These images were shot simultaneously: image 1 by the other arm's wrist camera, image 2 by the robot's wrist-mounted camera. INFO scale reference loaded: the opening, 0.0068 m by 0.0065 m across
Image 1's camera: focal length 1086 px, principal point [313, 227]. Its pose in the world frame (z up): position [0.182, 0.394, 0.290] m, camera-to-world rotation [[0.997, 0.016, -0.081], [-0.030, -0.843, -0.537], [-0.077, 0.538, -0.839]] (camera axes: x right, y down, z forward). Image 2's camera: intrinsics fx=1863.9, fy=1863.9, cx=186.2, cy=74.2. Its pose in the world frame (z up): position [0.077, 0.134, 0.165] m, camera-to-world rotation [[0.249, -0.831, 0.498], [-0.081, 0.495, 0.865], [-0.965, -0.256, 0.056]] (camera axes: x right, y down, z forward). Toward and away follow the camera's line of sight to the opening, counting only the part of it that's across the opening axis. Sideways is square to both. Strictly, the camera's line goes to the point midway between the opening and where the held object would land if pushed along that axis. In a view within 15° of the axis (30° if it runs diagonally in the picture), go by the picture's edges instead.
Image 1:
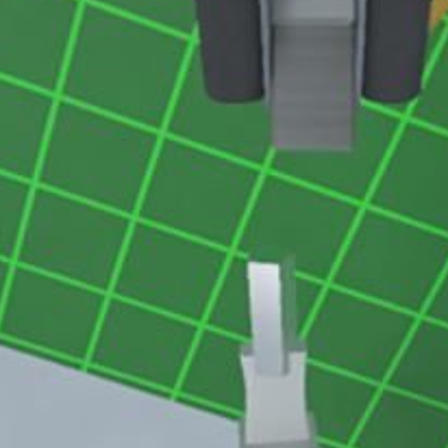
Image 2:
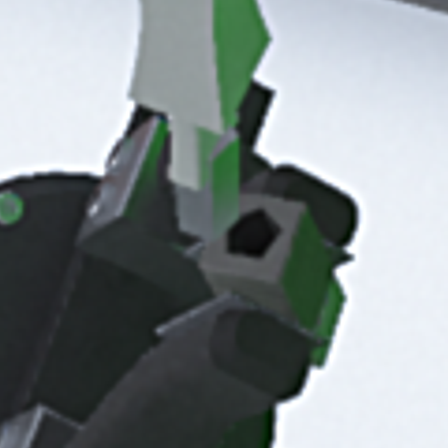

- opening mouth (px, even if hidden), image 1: [313, 146]
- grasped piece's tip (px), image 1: [268, 254]
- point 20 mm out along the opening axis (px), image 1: [313, 293]
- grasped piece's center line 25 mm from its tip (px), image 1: [276, 408]
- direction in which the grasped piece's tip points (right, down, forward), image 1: [-0.03, -0.90, -0.43]
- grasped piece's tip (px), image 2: [207, 215]
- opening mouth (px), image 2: [252, 233]
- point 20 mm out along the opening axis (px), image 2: [205, 142]
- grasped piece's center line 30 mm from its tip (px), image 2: [199, 66]
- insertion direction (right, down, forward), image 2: [0.28, 0.55, 0.79]
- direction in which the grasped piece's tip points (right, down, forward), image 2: [0.03, 0.53, 0.85]
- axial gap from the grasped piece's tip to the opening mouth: 14.9 mm
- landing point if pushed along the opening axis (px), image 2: [242, 280]
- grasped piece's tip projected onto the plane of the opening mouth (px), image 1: [267, 145]
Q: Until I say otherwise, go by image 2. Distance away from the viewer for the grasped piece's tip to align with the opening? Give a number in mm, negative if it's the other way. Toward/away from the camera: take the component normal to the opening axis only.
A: 5.0
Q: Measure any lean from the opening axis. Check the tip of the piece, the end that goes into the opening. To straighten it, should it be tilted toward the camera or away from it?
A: Toward the camera
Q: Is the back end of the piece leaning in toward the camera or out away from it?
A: toward
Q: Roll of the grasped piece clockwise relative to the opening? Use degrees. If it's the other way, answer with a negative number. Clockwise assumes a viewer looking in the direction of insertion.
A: 5
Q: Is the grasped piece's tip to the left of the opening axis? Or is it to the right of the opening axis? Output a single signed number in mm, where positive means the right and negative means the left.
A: -3.4
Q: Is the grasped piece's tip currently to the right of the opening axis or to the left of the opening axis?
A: left
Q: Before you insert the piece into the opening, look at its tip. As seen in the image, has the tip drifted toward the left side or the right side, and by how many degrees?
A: The left side, 12 degrees
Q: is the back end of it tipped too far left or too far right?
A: right
